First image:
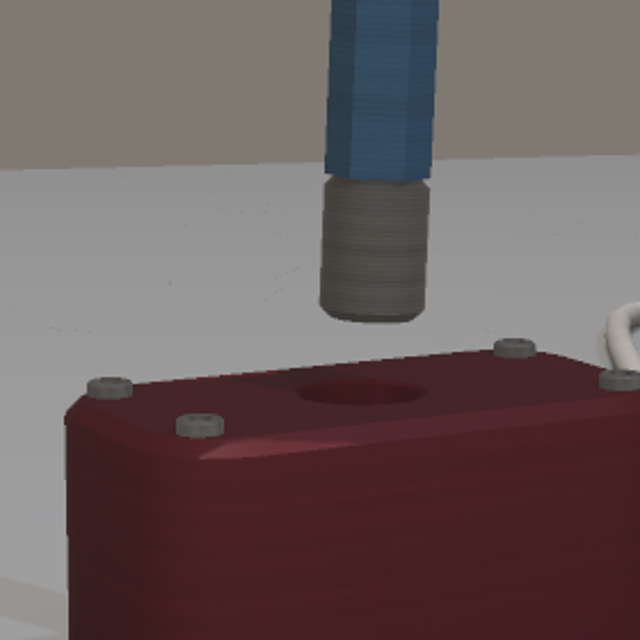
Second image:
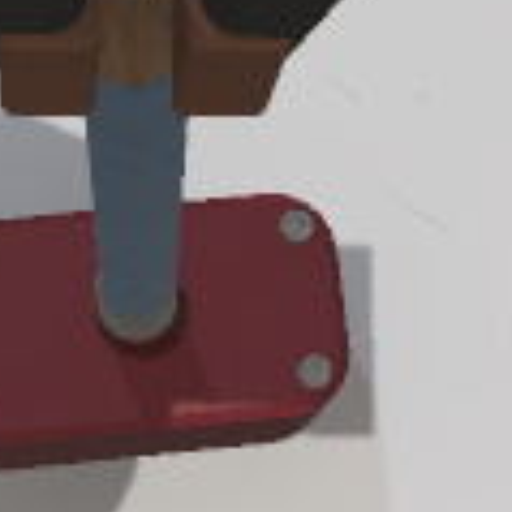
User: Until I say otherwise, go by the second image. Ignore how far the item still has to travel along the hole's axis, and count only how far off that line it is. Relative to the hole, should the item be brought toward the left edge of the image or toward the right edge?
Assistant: It should be brought toward the right edge.
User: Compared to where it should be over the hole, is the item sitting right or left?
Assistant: left
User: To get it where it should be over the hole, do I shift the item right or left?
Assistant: right
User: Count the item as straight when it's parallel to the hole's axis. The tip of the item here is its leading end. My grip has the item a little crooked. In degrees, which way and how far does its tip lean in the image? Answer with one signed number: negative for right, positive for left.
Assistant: -3°
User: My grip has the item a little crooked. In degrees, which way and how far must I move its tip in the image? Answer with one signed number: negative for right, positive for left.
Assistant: 3°
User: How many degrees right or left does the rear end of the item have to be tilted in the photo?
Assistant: 3° right.
